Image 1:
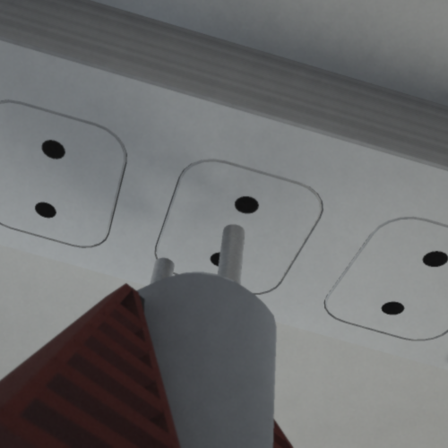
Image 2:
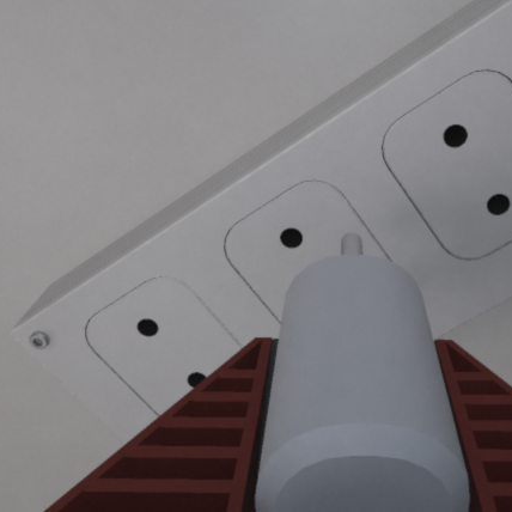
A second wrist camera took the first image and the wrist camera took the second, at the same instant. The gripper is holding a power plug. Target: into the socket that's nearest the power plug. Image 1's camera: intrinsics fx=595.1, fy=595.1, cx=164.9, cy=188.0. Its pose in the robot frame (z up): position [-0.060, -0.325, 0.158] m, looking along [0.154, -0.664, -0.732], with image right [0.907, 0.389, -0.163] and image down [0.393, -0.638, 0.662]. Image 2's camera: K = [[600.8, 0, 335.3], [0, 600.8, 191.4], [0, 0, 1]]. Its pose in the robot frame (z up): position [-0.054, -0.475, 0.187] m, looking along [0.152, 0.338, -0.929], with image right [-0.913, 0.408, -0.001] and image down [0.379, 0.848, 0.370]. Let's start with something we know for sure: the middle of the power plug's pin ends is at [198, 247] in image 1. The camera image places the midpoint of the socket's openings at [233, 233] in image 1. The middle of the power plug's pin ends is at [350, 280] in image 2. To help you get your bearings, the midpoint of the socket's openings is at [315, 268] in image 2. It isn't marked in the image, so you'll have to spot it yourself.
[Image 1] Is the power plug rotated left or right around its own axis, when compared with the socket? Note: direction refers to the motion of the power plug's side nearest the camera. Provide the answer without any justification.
right
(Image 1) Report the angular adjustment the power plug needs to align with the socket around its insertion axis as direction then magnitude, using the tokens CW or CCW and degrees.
CCW 35
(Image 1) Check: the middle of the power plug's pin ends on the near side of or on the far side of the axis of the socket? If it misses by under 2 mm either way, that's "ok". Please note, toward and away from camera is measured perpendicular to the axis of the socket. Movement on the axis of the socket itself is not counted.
near side
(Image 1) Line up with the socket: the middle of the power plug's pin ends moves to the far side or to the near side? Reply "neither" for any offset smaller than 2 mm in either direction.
far side
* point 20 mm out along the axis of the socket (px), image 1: [225, 305]
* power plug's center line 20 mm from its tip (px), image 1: [184, 326]
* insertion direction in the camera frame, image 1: [0.16, -0.66, 0.73]
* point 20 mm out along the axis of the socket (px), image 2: [312, 317]
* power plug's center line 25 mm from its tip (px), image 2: [353, 352]
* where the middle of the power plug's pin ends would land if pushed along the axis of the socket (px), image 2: [349, 260]
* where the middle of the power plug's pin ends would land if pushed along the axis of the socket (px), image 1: [203, 216]
